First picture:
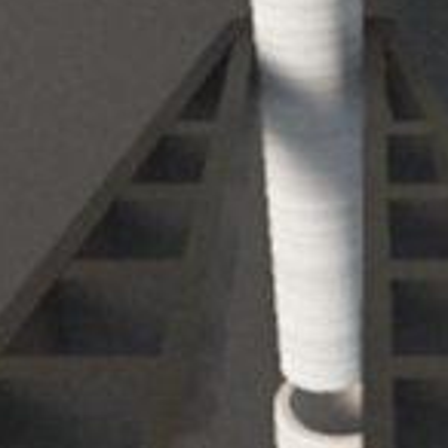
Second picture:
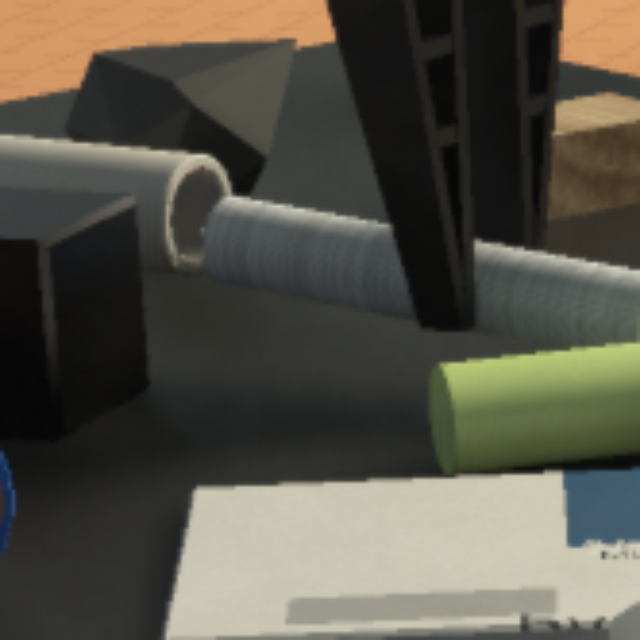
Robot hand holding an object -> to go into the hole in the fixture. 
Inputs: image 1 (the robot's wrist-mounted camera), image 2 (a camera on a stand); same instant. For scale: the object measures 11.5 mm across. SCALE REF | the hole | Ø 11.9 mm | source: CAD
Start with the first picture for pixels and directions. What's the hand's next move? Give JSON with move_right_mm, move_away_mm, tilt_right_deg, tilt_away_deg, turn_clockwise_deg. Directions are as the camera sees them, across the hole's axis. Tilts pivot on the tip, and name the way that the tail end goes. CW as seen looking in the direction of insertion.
{"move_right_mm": 1.2, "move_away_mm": -3.3, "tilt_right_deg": 1, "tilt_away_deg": -4, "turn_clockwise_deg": 0}
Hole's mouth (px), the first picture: [341, 399]
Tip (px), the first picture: [330, 365]
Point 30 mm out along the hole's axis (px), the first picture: [333, 188]
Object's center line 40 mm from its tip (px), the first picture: [311, 63]
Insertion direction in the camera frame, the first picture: [0.02, 0.90, 0.44]
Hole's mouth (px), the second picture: [199, 215]
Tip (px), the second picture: [223, 239]
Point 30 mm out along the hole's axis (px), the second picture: [383, 235]
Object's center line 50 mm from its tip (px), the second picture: [541, 299]
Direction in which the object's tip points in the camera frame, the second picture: [-0.83, -0.26, 0.49]
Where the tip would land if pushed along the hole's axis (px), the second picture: [207, 237]
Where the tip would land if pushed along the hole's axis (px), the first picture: [330, 382]
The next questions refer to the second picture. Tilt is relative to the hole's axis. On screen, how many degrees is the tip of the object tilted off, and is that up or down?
4°, up
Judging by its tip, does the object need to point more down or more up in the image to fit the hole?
down
